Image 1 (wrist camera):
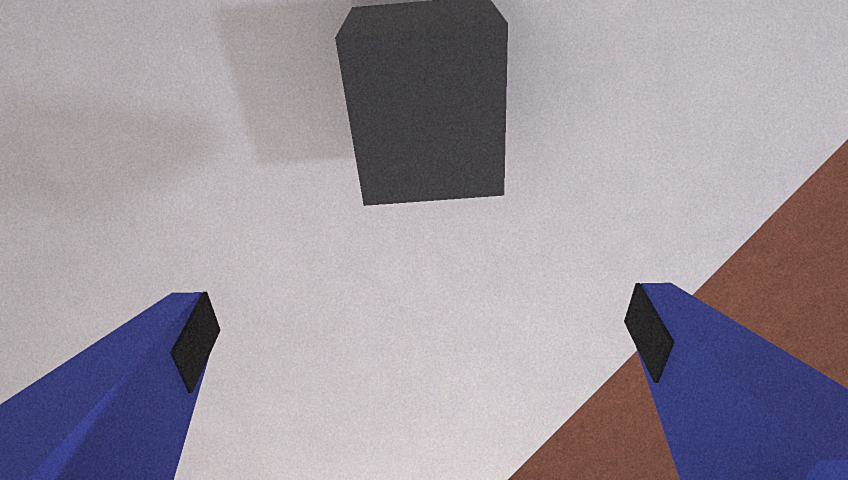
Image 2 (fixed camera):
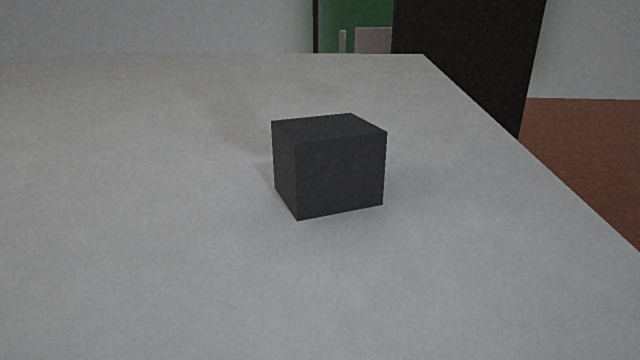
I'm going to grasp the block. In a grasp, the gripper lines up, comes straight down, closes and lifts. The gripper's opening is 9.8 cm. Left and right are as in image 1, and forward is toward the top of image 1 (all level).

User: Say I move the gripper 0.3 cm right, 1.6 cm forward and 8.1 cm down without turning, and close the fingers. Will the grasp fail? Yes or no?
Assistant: Yes

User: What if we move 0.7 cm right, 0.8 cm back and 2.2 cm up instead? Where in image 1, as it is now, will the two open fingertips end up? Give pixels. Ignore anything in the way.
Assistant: (221, 410) and (689, 400)

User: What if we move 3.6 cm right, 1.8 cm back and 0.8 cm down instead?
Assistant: (375, 339) and (735, 332)
